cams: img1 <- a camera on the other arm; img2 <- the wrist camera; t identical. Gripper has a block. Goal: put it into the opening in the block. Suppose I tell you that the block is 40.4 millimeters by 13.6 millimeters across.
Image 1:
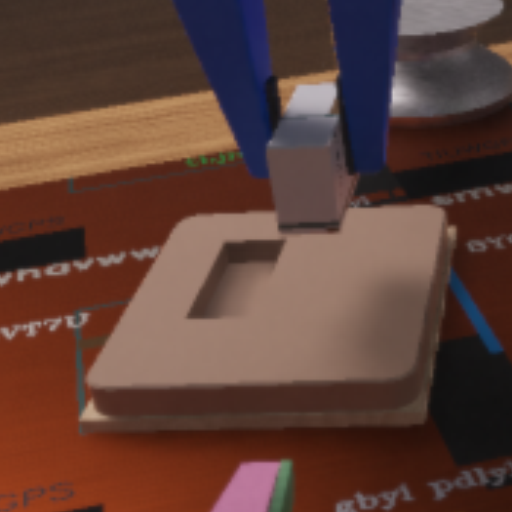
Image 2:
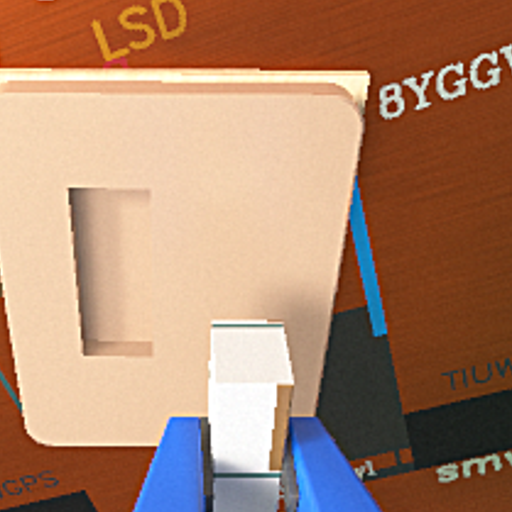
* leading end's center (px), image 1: (323,198)
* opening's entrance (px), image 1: (238,277)
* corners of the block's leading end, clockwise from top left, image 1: (310,167), (361,164), (338,233), (282,235)
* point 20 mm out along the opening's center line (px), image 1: (224,203)
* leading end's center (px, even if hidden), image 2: (240,397)
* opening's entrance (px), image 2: (113,279)
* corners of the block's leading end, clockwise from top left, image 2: (213,320), (279,320), (263,463), (207,463)
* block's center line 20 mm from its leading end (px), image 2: (247,465)
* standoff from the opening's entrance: 25.6 mm
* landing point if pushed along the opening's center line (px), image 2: (233,327)
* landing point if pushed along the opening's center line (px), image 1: (337,297)
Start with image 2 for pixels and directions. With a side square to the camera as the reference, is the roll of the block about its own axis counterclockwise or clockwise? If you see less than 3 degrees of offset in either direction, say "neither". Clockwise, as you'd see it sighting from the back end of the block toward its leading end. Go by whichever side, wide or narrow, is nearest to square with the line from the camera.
clockwise
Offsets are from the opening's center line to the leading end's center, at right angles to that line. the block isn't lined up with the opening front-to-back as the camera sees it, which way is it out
back, away from the camera
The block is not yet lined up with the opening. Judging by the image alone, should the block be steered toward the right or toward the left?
Toward the left
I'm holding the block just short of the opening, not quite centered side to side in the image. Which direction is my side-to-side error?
Rightward.
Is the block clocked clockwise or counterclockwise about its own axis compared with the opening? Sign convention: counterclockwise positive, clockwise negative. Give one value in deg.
0
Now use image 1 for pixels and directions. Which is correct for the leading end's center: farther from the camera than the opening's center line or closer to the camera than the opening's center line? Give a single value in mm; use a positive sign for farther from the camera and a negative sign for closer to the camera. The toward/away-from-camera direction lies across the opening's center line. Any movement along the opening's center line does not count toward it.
-19.5
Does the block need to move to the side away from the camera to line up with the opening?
Yes
